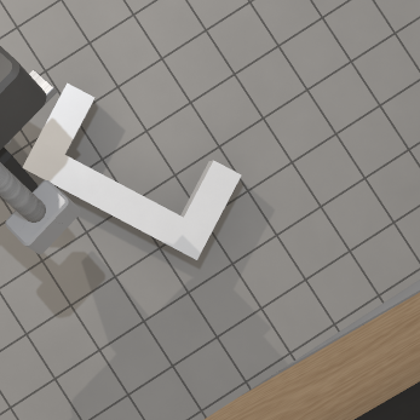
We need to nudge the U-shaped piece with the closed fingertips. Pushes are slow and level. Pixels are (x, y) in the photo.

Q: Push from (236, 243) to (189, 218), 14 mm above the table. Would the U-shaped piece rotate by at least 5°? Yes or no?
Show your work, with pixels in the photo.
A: In the photo, it goes mostly left.
The center of mass is at (124, 183).
The push's line passes through the center of mass.
Pushing left, through the center of mass, slides it with almost no turn.
Answer: No
